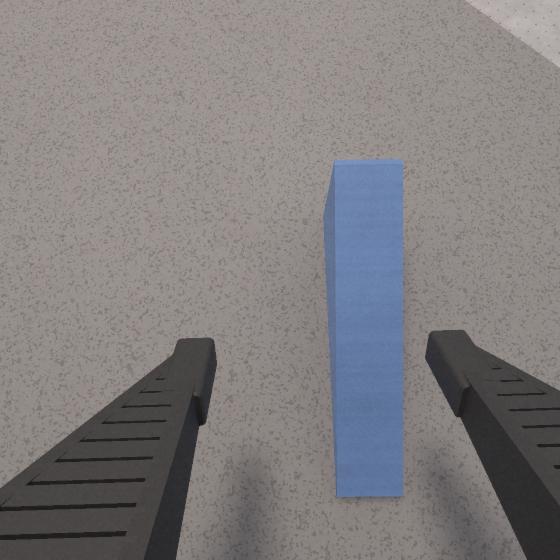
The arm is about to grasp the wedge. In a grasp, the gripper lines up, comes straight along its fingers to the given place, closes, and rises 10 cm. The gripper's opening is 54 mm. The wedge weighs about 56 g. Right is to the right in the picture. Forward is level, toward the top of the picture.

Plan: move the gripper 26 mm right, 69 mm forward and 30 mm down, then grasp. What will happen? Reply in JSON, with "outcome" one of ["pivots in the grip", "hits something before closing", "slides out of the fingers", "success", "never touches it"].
{"outcome": "success"}
